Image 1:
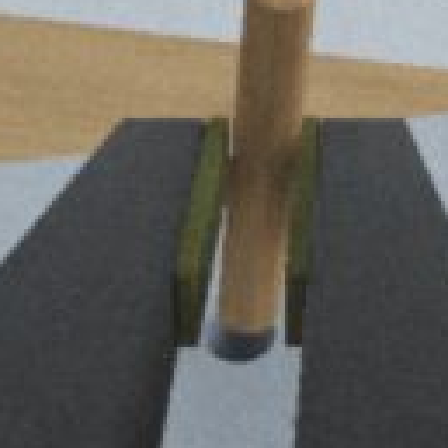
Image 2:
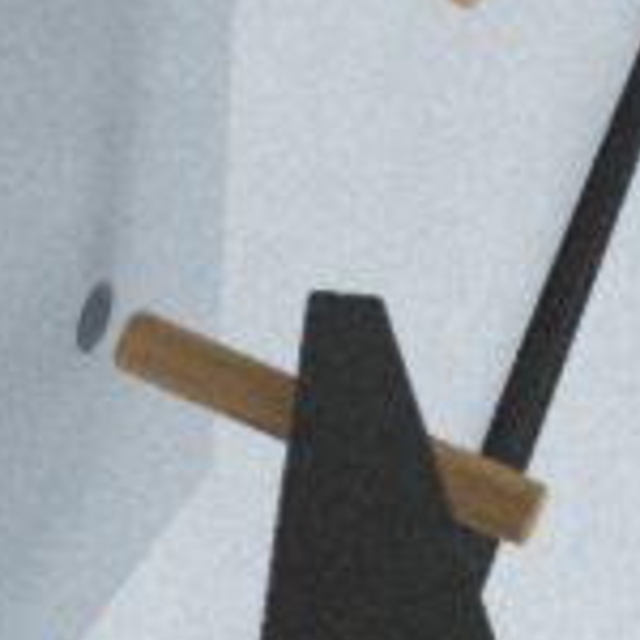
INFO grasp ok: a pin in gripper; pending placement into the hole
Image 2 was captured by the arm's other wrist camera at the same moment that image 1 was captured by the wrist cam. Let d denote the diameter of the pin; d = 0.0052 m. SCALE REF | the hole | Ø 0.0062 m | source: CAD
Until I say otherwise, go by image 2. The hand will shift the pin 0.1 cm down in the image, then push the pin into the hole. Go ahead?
No. That move goes the wrong way. Tilt the pin's rear end 5° up in the image and 4° closer to the camera, pivoting on its leading end. Move the pin 0.1 cm up in the image. Then guide it straight in.
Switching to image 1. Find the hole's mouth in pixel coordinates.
x=239, y=334
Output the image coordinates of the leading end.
x=247, y=312
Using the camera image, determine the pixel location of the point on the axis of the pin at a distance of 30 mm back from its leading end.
x=275, y=39
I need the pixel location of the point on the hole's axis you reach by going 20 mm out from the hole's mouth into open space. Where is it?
x=229, y=165
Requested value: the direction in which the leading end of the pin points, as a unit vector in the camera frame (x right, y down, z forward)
[-0.10, 0.77, 0.63]
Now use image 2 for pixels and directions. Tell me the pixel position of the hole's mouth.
x=95, y=316
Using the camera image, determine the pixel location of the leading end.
x=127, y=338
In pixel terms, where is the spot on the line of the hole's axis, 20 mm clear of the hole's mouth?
x=324, y=393
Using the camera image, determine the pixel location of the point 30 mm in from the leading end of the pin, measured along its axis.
x=472, y=489
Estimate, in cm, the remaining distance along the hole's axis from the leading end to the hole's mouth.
0.3 cm
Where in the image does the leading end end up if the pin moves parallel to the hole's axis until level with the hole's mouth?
x=93, y=326
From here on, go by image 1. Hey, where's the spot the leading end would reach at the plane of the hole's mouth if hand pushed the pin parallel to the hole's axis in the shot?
x=249, y=336
